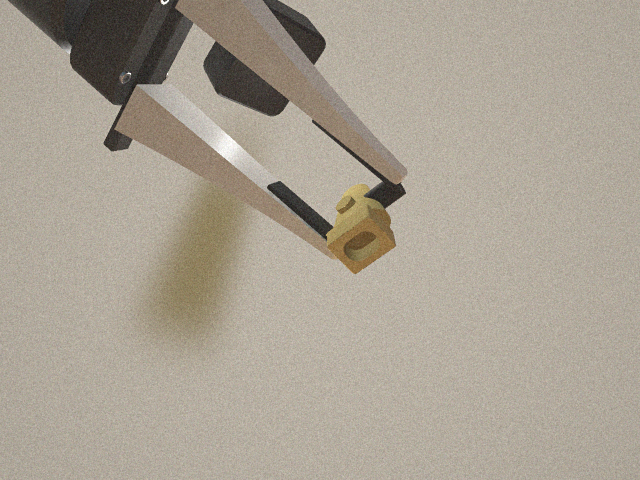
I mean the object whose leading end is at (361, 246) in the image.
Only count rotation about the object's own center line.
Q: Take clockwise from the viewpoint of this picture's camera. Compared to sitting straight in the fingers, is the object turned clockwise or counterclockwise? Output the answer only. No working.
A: Clockwise
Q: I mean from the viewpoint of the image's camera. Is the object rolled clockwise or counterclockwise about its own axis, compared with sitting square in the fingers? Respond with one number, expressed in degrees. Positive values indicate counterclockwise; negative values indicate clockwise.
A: -16
